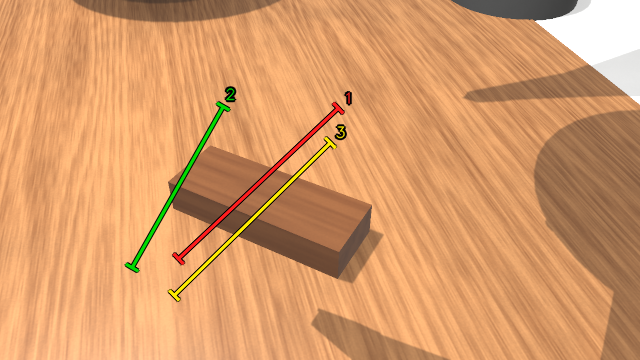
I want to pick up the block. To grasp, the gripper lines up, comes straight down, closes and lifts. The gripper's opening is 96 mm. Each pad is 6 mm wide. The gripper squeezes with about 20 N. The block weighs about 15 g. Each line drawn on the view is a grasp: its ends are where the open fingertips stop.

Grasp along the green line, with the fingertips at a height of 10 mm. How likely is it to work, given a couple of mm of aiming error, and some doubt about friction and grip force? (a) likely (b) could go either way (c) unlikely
c
